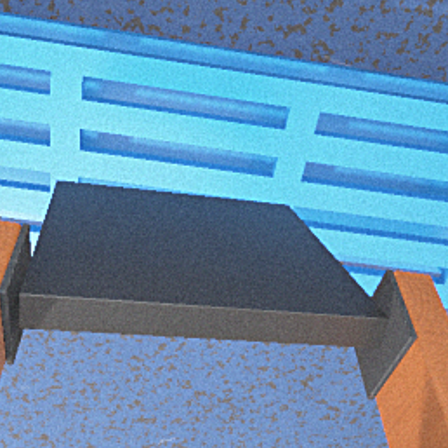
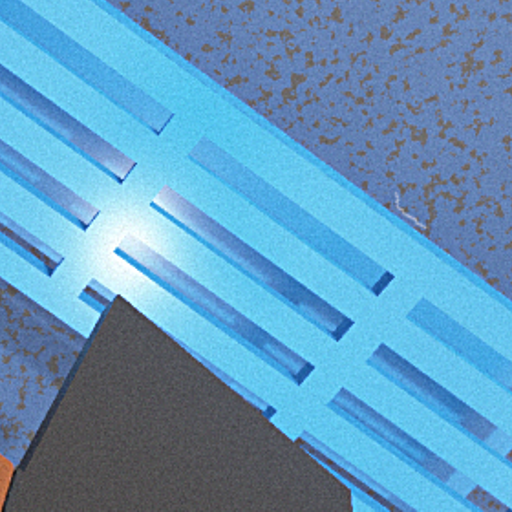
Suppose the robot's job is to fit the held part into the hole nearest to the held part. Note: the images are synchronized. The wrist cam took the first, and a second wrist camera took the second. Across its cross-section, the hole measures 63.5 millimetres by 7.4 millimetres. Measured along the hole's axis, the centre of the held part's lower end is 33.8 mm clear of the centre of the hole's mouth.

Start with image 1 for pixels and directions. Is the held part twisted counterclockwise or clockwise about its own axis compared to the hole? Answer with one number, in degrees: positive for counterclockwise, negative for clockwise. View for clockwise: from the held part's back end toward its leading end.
-1

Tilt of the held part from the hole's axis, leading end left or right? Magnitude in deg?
left, 7°

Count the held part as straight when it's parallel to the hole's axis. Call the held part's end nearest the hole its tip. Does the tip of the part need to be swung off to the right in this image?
Yes.

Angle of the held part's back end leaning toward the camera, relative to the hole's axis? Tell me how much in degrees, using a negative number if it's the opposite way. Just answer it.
10

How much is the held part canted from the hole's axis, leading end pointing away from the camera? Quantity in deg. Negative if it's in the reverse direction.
10

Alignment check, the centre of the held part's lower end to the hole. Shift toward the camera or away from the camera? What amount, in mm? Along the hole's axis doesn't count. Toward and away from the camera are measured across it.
0 mm

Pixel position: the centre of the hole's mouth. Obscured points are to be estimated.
(179, 153)

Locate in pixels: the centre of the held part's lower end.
(175, 203)

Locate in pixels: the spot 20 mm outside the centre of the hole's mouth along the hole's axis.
(177, 181)

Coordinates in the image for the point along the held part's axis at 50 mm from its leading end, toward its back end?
(203, 292)

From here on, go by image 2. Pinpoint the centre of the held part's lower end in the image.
(223, 397)

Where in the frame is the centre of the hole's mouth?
(214, 309)

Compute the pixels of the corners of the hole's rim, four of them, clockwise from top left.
(128, 231), (315, 367), (298, 386), (112, 252)

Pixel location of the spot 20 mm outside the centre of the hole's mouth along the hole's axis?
(219, 355)

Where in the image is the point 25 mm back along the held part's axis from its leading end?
(205, 504)

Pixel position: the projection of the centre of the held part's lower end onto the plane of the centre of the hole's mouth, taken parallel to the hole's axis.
(213, 310)

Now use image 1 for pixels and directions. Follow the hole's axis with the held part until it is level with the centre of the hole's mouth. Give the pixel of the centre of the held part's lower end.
(179, 152)

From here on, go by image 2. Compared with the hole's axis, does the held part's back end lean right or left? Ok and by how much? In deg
left, 12°

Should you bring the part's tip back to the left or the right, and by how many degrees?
The left, 12°
